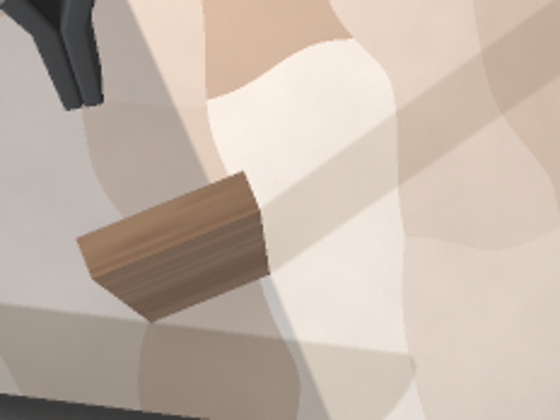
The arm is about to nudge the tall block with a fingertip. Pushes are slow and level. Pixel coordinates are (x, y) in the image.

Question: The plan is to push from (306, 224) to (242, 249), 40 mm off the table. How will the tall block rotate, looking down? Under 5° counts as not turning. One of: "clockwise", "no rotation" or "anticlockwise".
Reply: no rotation
